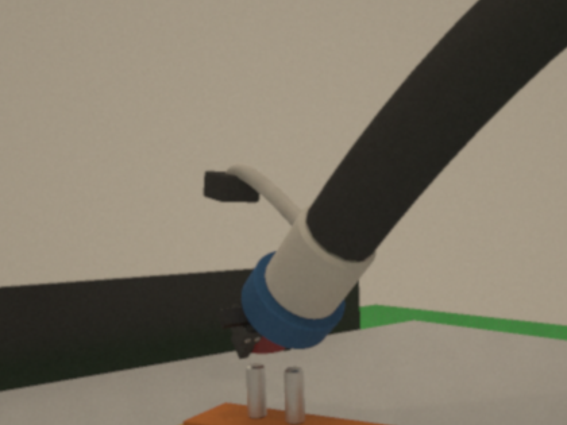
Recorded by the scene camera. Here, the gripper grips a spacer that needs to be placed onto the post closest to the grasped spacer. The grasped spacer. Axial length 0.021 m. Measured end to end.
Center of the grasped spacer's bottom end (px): (264, 349)
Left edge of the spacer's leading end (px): (243, 349)
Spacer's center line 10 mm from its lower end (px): (264, 337)
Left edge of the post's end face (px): (248, 364)
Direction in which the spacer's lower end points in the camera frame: [0.01, 1.00, 0.06]
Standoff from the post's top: 0.0112 m
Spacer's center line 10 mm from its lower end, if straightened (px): (264, 337)
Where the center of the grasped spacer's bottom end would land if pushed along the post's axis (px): (264, 362)

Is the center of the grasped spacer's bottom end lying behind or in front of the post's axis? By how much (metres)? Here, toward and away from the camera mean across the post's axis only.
Unclear from this view: somewhere between 0.0100 m in front and 0.0110 m behind. I'd look again from closer, or from another side.

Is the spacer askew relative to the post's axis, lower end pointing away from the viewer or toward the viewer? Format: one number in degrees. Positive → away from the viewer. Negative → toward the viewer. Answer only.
2

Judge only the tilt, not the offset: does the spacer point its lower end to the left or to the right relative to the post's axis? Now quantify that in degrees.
Left, 1°
